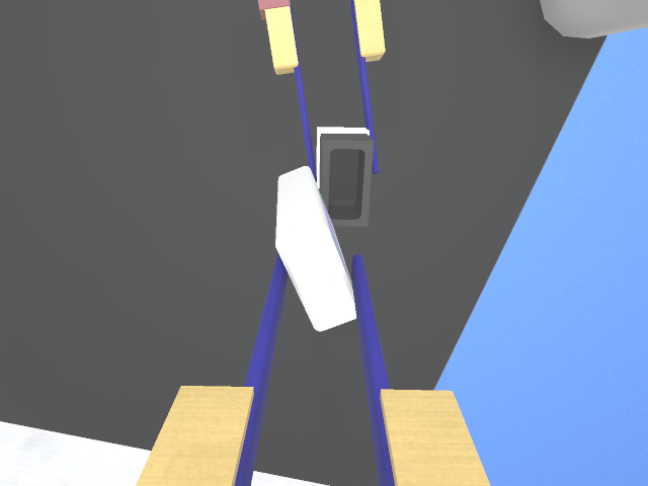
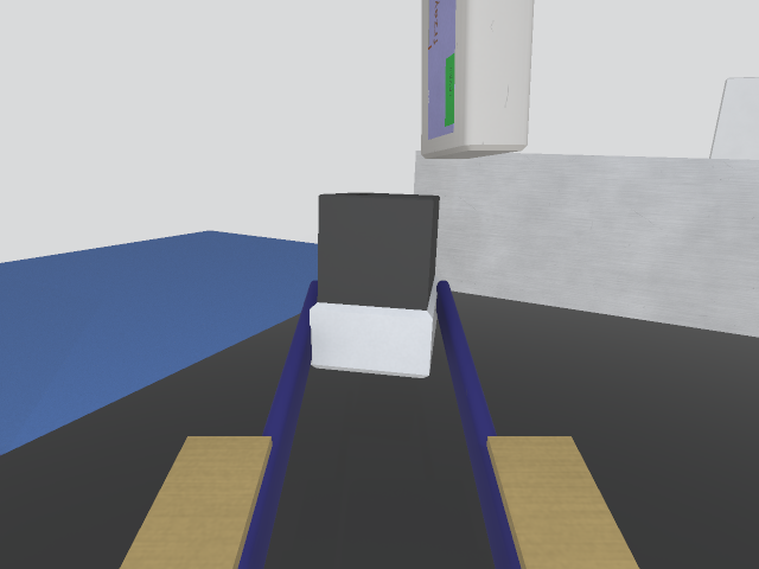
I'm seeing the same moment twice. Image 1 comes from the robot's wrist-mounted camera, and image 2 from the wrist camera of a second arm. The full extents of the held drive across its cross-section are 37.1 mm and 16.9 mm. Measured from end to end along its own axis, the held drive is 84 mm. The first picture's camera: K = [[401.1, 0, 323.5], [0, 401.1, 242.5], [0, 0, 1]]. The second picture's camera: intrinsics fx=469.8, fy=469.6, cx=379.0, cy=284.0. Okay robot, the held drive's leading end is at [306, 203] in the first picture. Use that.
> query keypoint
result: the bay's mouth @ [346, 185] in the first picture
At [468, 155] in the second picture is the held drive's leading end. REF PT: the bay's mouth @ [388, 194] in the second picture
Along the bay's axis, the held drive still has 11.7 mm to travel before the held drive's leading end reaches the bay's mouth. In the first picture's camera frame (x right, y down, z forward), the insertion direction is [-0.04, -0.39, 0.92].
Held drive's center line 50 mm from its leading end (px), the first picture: [313, 241]
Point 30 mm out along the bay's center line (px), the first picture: [352, 202]
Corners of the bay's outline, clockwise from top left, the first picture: [330, 148], [365, 149], [361, 219], [328, 219]
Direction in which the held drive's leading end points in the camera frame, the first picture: [-0.09, -0.39, 0.92]
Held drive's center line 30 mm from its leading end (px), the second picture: [470, 38]
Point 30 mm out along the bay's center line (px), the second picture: [393, 79]
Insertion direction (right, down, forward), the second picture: [-0.04, 0.98, 0.21]
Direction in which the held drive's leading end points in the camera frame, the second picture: [0.02, 0.98, 0.20]
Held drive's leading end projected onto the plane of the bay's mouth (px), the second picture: [465, 197]
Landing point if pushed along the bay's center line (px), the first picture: [306, 197]
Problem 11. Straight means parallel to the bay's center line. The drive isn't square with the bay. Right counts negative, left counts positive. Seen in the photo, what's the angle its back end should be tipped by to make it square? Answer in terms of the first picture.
3°
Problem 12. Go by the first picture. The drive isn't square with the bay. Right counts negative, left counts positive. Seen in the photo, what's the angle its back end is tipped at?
-3°
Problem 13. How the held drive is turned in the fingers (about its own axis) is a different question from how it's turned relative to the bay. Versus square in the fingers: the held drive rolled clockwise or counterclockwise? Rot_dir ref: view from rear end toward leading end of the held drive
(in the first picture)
Counterclockwise
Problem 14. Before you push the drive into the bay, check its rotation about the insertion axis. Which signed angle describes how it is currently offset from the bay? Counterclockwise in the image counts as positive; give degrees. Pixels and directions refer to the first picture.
+22°
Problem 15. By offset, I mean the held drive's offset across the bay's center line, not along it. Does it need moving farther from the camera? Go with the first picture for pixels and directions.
No.
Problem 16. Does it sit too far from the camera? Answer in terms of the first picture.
Yes.
